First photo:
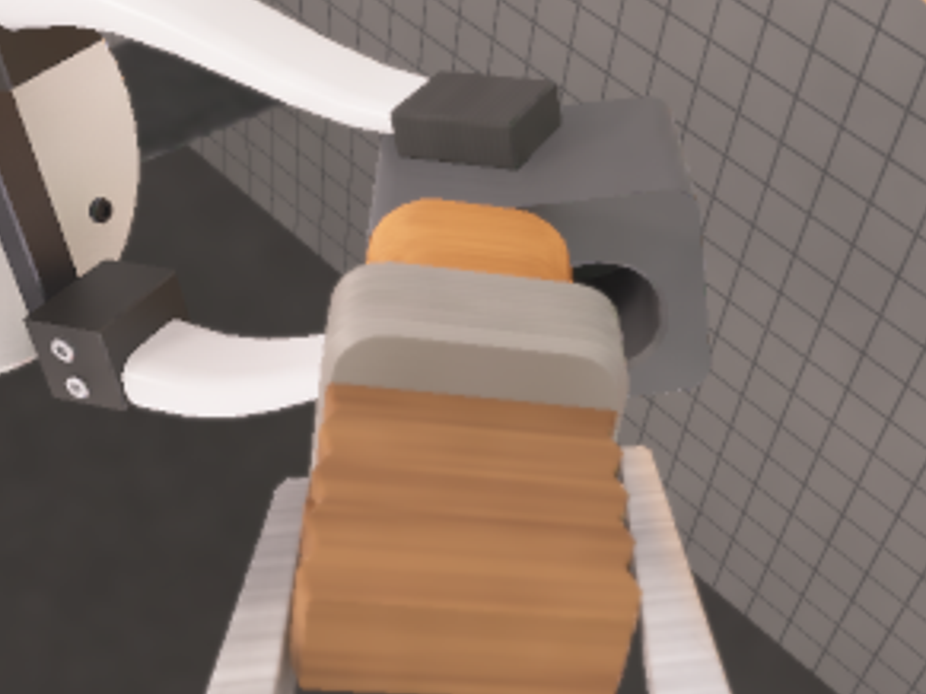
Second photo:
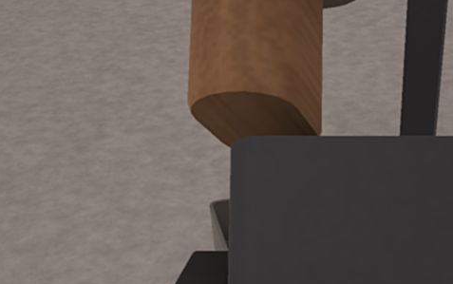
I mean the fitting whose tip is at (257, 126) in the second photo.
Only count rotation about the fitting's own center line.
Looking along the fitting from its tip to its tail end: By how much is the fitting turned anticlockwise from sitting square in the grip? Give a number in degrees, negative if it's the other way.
+13

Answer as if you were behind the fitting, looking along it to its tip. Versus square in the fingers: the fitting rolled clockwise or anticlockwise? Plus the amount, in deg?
clockwise, 13 deg
